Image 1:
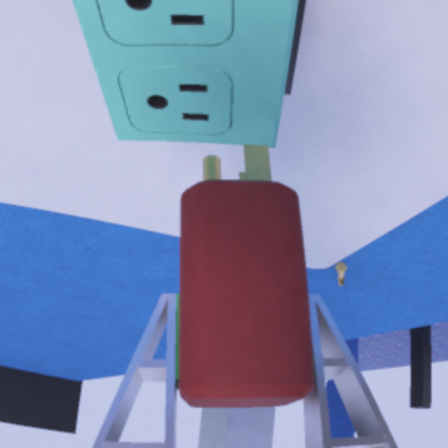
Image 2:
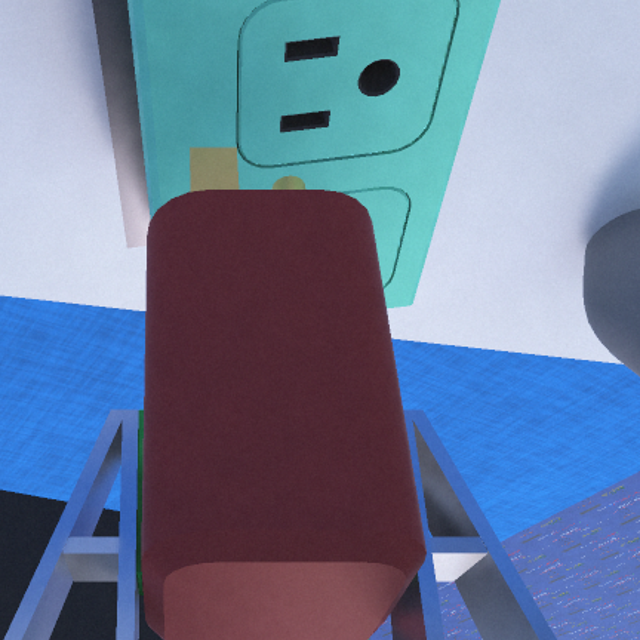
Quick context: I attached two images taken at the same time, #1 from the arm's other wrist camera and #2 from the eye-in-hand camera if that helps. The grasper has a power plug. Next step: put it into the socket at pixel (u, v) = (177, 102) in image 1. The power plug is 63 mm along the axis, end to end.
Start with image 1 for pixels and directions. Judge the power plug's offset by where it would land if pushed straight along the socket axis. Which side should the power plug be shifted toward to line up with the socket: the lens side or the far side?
the far side
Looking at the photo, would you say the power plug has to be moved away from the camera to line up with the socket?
Yes
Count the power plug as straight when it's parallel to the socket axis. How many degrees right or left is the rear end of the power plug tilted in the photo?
6.1° right.
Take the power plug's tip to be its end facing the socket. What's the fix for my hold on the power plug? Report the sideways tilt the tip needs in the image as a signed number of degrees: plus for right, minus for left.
6.1°
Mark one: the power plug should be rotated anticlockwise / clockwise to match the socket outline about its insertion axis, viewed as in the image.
anticlockwise
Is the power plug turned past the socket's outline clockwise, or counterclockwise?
clockwise
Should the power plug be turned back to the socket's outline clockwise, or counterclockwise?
counterclockwise
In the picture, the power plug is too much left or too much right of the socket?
Too much right
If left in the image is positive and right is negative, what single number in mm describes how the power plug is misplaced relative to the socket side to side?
-17.6 mm
